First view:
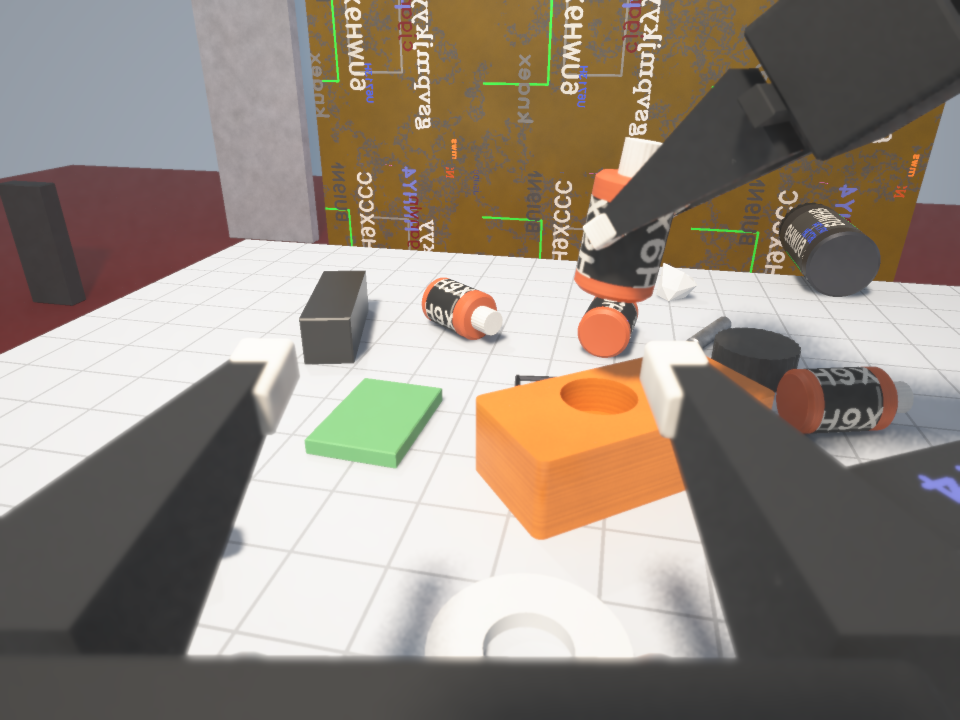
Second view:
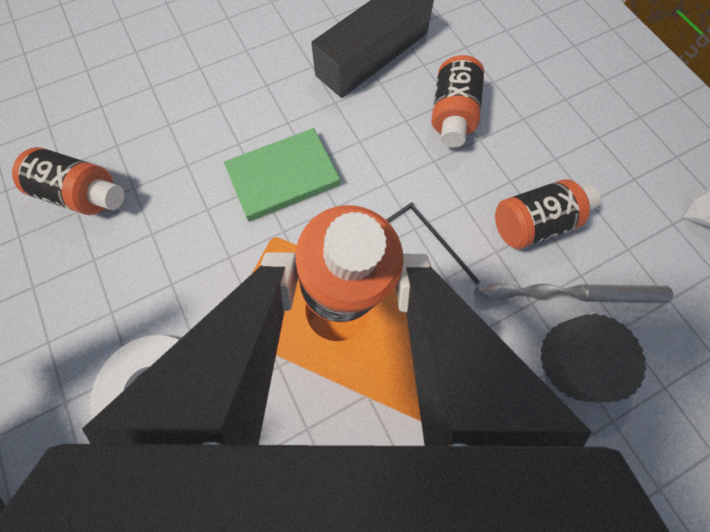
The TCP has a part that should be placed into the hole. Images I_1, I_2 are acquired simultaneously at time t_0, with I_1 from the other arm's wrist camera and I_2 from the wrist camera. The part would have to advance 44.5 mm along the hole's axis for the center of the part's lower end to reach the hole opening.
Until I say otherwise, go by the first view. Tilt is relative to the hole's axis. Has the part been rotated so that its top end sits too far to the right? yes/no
yes
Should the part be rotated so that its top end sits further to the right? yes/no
no
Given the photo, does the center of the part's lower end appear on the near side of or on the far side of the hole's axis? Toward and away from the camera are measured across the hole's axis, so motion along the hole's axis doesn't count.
far side
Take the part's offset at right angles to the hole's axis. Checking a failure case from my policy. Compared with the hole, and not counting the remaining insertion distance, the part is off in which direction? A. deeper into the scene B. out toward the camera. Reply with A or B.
A
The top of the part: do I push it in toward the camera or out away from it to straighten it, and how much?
In toward the camera, 3 degrees
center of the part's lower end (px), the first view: (611, 290)
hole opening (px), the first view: (598, 395)
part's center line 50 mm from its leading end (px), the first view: (643, 156)
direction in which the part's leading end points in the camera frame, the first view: [-0.14, 0.90, 0.41]
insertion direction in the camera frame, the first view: [-0.01, 0.90, 0.43]
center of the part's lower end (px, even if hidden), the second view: (340, 283)
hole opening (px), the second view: (337, 308)
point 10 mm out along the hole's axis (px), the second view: (337, 303)
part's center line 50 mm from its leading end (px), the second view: (353, 246)
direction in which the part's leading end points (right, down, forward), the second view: [-0.11, 0.23, 0.97]
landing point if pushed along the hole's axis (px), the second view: (343, 308)
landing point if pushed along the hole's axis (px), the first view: (601, 393)
